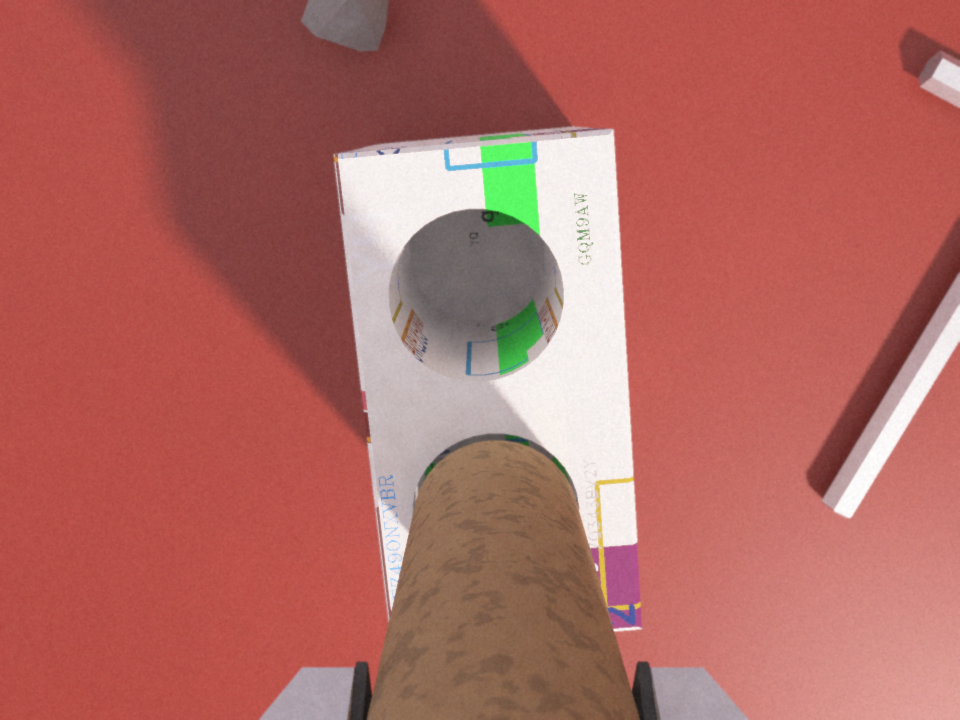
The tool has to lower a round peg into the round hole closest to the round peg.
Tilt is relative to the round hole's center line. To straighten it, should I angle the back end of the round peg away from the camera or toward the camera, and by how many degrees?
Away from the camera, 4 degrees

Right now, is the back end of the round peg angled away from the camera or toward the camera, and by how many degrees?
Toward the camera, 4 degrees

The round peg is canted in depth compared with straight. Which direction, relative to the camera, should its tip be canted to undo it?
Toward the camera
